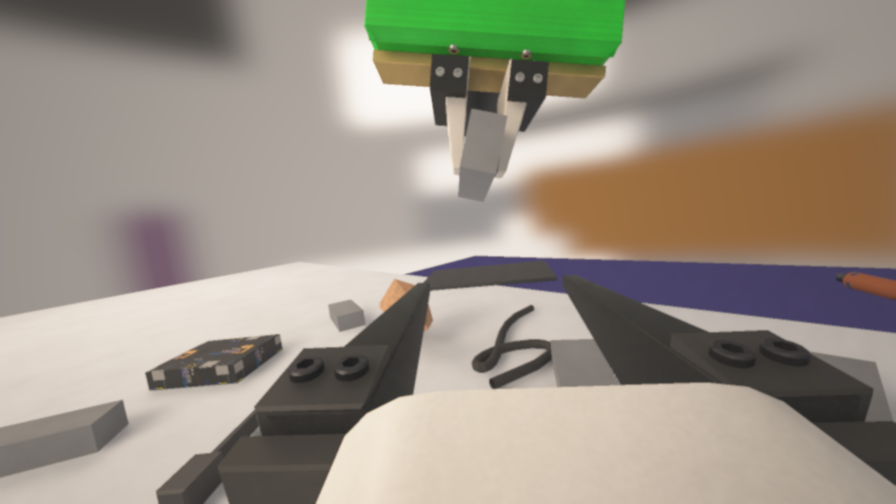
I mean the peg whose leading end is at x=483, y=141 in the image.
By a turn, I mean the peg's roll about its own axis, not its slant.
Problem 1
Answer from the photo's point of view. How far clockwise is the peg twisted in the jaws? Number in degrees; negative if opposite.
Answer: 7

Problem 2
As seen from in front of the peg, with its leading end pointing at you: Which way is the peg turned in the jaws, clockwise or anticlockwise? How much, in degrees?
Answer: Clockwise, 7°
